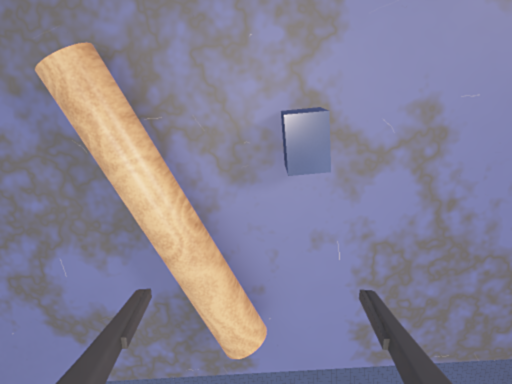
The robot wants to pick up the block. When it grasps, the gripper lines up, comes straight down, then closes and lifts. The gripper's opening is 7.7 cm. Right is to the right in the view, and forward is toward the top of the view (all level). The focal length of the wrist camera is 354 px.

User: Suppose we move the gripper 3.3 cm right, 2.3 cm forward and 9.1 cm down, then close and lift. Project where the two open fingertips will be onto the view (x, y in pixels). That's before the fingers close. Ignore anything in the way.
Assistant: (246, 171) and (374, 172)

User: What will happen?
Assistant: It slips out as the fingers close.
